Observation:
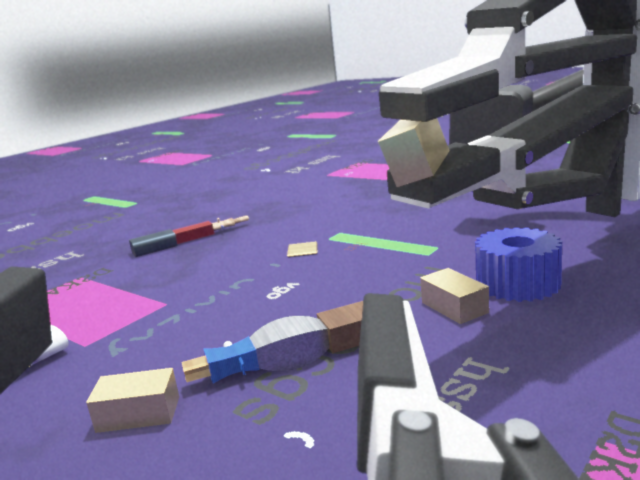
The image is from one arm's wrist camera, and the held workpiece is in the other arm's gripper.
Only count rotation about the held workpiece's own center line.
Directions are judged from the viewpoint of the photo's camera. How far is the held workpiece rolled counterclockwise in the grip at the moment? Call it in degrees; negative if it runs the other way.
17
